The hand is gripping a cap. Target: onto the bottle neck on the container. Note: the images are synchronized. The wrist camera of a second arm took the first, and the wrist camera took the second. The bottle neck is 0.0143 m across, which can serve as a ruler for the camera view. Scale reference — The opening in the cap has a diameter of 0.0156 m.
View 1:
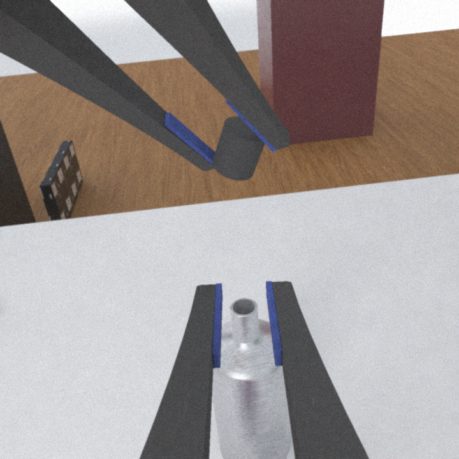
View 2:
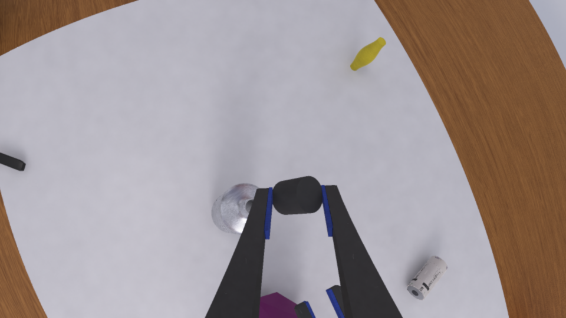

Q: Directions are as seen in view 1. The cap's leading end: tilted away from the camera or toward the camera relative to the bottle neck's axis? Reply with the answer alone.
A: away
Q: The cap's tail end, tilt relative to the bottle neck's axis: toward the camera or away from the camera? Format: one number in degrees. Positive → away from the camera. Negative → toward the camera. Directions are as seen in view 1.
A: -9
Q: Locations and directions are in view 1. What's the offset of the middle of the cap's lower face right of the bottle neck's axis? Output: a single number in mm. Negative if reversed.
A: 0.1
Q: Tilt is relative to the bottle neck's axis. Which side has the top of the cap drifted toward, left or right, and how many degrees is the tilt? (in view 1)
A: Right, 20°
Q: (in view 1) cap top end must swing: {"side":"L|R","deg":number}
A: {"side":"L","deg":20}
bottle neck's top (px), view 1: (243, 306)
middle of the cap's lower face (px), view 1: (232, 167)
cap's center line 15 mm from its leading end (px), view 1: (243, 138)
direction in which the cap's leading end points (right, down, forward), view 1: [-0.27, 0.73, 0.63]
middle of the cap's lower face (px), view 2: (284, 197)
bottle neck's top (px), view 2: (252, 206)
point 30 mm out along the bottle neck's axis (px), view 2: (262, 204)
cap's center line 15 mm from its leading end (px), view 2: (304, 195)
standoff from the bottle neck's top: 79.4 mm
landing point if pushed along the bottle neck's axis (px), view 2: (252, 207)
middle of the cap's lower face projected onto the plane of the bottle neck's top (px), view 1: (244, 307)
